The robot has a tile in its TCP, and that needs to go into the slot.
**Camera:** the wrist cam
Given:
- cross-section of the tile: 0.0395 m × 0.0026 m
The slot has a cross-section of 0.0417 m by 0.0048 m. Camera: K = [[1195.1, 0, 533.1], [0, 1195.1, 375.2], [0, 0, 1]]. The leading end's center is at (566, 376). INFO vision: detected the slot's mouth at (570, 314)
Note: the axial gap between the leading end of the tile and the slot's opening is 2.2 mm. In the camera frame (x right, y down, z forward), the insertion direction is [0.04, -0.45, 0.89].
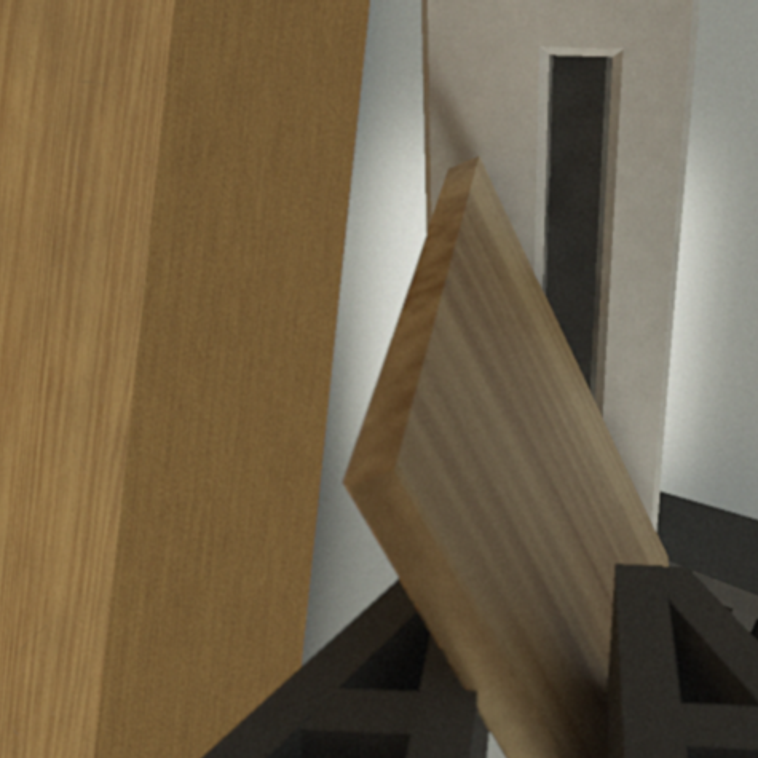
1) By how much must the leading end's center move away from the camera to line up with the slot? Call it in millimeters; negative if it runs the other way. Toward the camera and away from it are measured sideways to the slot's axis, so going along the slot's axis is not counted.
-4.7
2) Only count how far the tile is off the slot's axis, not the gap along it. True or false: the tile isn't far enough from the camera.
False
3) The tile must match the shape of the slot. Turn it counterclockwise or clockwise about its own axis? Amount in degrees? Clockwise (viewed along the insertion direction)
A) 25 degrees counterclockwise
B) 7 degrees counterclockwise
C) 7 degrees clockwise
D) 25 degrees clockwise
D
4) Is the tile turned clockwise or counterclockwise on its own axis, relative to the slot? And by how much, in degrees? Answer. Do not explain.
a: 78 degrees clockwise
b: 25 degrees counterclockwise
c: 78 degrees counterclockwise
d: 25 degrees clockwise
b
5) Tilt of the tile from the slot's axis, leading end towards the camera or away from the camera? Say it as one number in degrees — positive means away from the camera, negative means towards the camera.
0
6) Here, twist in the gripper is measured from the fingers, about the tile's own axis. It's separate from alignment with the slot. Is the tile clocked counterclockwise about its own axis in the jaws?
Yes
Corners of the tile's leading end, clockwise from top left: (448, 168), (479, 155), (667, 554), (639, 563)
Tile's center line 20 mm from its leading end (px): (562, 511)
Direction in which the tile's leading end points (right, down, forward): [0.04, -0.45, 0.89]
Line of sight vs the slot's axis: 24 degrees
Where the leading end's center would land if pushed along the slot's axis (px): (566, 364)
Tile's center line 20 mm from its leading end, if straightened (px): (562, 511)
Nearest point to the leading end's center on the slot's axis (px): (570, 325)
